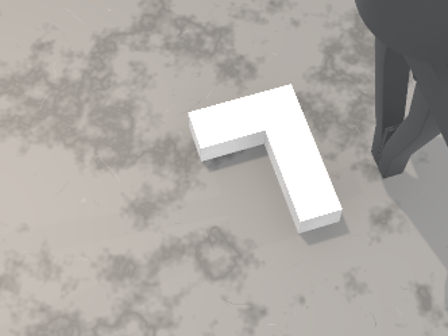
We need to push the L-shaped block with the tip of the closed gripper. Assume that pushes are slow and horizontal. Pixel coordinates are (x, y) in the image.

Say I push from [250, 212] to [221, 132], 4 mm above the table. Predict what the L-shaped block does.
It slides, and turns clockwise by about 25° (seen from above).
